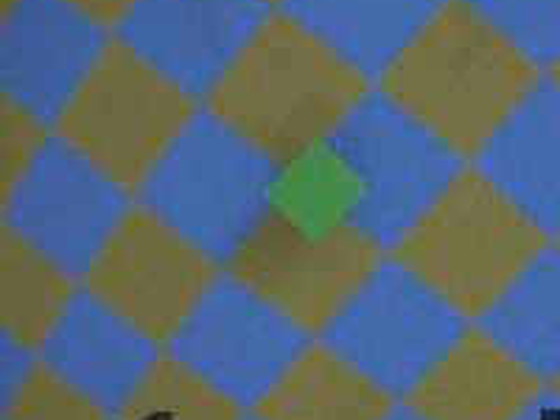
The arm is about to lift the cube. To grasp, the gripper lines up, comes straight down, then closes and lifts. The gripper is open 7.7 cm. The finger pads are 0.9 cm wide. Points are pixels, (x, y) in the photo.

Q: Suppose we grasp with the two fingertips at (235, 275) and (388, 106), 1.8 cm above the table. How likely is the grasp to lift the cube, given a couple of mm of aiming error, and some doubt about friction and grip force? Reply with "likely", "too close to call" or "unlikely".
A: likely
